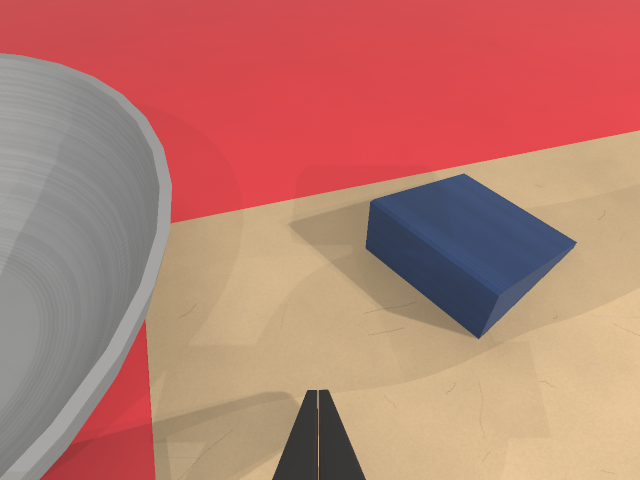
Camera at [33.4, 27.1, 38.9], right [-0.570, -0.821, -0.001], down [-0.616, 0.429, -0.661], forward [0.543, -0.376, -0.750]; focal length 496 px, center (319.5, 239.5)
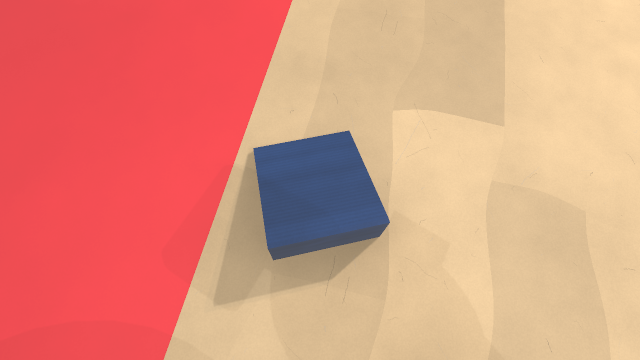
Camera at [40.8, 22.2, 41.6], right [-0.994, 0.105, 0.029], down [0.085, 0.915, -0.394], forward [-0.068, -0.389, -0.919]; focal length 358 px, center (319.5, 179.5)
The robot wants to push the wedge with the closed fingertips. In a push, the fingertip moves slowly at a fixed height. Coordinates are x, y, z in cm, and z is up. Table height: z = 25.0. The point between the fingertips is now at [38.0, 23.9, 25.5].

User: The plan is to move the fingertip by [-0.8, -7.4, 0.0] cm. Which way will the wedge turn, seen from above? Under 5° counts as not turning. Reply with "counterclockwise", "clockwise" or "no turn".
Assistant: counterclockwise
